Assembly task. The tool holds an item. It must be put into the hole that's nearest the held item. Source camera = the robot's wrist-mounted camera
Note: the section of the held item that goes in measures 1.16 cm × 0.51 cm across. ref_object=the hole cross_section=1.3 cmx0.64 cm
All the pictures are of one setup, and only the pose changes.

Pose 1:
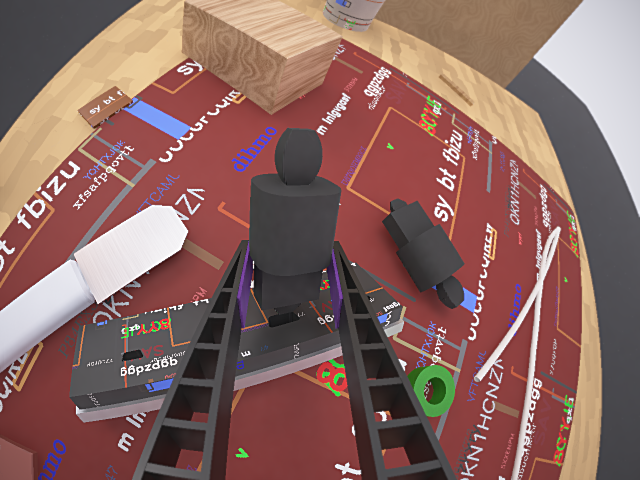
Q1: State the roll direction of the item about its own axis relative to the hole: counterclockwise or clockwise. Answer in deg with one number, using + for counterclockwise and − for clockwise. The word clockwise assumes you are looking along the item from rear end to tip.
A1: 0
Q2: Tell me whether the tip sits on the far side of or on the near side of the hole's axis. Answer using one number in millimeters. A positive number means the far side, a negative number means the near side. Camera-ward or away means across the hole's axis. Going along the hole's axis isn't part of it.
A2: 2.9
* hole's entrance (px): [282, 318]
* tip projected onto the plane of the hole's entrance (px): [285, 313]
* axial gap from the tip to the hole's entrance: 1.3 mm

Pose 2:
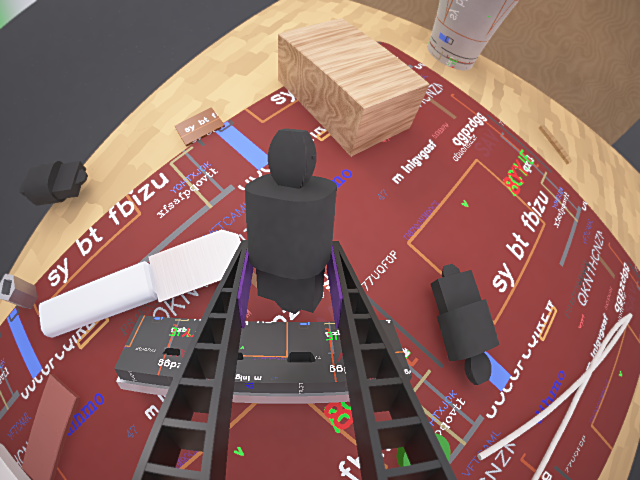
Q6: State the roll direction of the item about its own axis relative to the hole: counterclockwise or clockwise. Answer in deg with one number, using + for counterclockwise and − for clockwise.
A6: -25
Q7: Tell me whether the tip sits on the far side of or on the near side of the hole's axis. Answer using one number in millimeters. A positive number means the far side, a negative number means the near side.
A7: 2.2
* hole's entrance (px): [301, 357]
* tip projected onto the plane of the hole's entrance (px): [290, 353]
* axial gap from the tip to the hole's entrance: 26.9 mm

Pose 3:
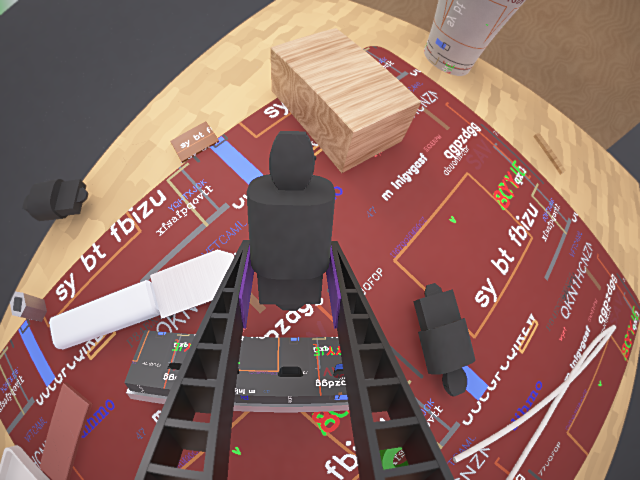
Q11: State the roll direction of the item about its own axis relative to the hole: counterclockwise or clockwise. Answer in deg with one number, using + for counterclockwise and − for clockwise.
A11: 0
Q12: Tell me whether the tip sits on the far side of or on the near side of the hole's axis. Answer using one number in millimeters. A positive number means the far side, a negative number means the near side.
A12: 0.0
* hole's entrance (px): [290, 371]
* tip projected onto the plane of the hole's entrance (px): [290, 371]
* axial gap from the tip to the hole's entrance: 45.8 mm
